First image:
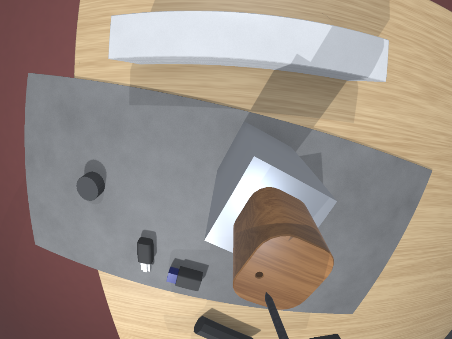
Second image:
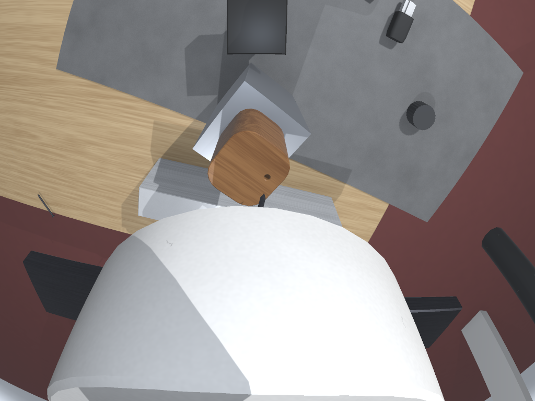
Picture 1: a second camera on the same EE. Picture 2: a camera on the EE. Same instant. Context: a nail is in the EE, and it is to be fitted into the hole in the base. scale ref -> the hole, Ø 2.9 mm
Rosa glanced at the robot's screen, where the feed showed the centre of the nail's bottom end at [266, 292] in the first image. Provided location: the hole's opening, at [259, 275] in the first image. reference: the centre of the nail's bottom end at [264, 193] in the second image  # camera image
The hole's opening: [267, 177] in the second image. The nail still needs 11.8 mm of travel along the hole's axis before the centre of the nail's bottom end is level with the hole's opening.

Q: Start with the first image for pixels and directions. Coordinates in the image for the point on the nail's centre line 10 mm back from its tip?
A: [273, 312]
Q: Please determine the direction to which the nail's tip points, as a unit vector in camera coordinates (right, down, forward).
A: [-0.11, -0.22, 0.97]
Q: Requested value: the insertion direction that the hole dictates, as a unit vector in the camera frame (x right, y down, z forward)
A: [0.03, -0.32, 0.95]
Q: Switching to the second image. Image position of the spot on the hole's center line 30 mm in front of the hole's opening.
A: [268, 211]
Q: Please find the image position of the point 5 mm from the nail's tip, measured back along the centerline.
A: [262, 199]
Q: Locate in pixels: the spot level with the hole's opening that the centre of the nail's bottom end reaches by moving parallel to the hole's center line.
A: [263, 181]
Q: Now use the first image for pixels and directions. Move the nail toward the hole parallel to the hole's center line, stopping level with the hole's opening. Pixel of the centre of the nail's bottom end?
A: [262, 270]
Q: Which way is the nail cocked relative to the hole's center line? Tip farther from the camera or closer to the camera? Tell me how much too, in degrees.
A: 4° farther
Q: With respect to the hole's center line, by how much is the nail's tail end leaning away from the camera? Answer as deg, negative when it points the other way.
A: -4
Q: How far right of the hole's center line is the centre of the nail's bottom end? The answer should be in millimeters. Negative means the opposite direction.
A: 1.5
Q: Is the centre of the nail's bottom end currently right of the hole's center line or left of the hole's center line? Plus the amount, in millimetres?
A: 1.5 mm right
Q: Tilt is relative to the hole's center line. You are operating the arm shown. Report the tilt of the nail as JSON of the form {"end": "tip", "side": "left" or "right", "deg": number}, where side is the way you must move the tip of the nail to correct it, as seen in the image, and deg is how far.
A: {"end": "tip", "side": "right", "deg": 9}
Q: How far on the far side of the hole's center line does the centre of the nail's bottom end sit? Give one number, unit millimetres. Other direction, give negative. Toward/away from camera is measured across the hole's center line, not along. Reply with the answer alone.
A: -2.4
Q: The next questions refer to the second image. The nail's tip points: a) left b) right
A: b
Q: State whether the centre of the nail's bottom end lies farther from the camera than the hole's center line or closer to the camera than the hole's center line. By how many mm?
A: 2.3 mm farther
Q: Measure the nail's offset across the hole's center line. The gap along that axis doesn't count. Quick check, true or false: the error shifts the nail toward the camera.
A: False
